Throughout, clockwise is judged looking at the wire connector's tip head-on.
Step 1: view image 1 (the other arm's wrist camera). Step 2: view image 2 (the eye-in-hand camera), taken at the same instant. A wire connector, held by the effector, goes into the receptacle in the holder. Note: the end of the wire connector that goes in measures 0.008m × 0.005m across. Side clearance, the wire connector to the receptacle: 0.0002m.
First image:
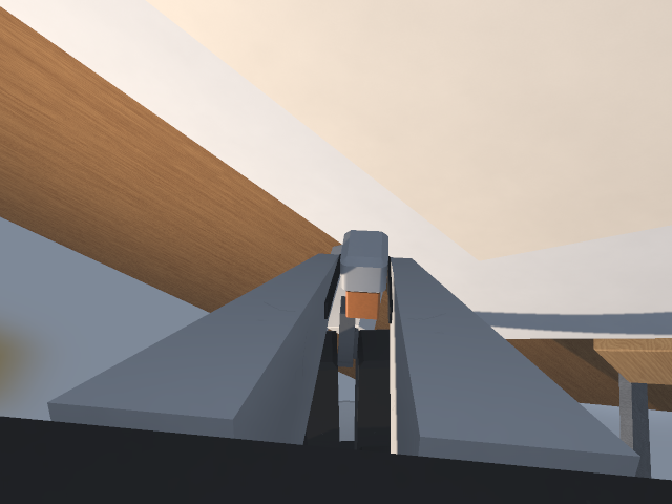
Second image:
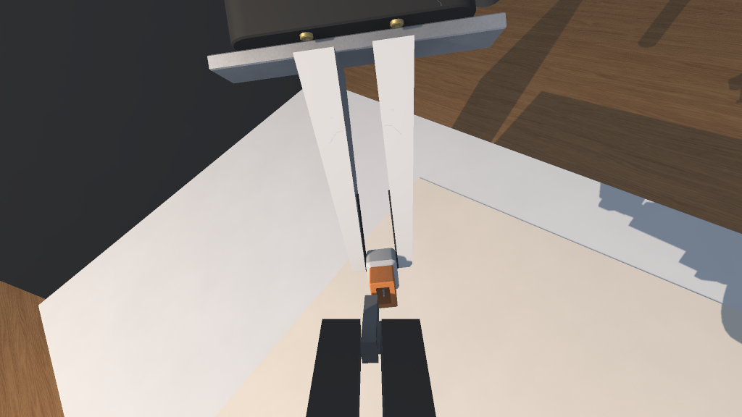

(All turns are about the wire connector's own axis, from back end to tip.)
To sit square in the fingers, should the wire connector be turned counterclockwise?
Yes
